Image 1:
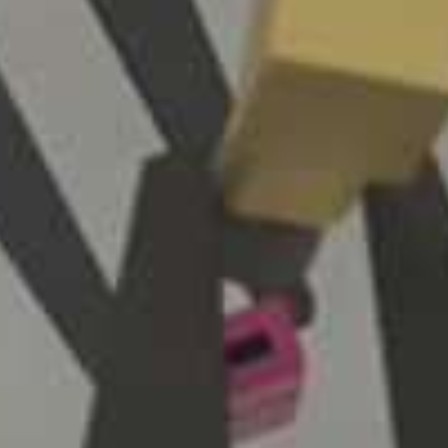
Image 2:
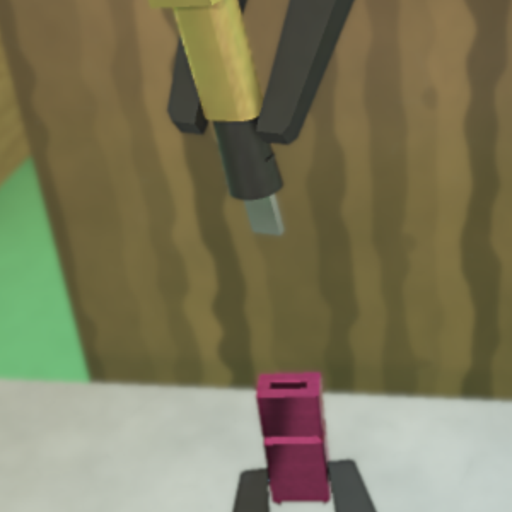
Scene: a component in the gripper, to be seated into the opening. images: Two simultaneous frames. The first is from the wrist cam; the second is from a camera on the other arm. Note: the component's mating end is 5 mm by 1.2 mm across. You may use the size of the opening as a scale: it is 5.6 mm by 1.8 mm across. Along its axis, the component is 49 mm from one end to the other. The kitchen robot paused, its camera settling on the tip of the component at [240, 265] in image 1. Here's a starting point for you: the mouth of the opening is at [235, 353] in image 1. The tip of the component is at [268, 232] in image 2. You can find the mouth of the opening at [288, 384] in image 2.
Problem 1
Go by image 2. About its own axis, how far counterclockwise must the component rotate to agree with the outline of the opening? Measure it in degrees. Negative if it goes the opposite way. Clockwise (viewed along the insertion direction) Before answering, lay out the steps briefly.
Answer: Across its tip, its midline runs from [254, 230] to [282, 233]
Matched to the opening, that would run from [251, 234] to [285, 229]
So it's rolled about 30° clockwise
=> 30
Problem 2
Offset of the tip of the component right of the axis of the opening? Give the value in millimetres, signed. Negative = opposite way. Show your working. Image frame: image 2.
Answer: Tip at [268, 232], opening at [288, 384]
Gap along the axis ≈ 27.7 mm
Pushed straight in, it lands at [288, 385]
Its miss has a component of 0.5 px right
Scale that way ≈ 6.35 px/mm
Offset = 0.5 / 6.35 = 0.1 mm
=> 0.1
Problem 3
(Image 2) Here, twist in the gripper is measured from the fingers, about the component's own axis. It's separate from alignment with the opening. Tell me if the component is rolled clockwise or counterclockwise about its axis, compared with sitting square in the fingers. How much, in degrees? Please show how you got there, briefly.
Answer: Across its tip, its midline runs from [254, 230] to [282, 233]
Square in the fingers, that would run from [252, 232] to [284, 231]
So it's rolled about 14° clockwise
=> clockwise, 14 degrees
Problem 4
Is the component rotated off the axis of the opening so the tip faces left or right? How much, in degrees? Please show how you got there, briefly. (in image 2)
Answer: Tip at [268, 232]
30 mm back along its center line: [211, 28]
If it were straight, that would be at [241, 24]
The difference has a component of 30.0 px left
At about 7.93 px/mm, that's 30.0 / 7.93 = 3.8 mm
Its tail end leans asin(3.8 / 30) = 7° that way, so its tip points right
=> right, 7 degrees
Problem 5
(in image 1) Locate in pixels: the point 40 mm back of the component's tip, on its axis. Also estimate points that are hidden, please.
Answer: [346, 58]
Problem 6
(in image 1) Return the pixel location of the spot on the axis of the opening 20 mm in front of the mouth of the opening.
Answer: [241, 294]
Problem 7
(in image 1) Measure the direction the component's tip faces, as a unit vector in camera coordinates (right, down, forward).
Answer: [-0.17, 0.51, 0.84]
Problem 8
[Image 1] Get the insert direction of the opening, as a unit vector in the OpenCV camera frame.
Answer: [-0.05, 0.48, 0.88]
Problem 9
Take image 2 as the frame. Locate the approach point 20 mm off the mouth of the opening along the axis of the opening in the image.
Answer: [274, 277]
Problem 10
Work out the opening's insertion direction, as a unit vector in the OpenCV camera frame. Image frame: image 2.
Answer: [0.10, 0.85, 0.52]
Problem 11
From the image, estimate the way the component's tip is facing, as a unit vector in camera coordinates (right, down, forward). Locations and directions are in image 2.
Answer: [0.23, 0.84, 0.49]
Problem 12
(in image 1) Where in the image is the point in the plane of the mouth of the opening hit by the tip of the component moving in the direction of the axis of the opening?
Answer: [232, 351]
